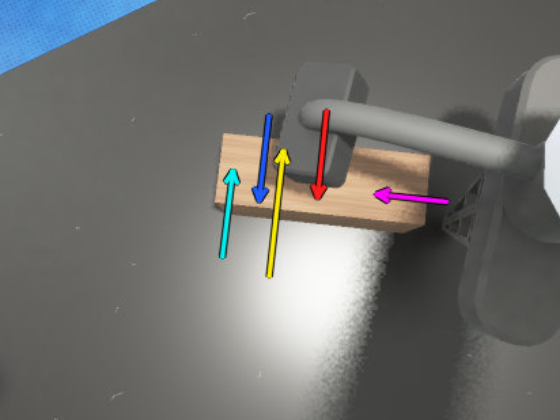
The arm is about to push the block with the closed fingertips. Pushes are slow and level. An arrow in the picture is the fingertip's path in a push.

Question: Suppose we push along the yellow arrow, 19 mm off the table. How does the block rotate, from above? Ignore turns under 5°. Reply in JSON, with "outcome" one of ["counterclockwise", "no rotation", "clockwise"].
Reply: {"outcome": "clockwise"}
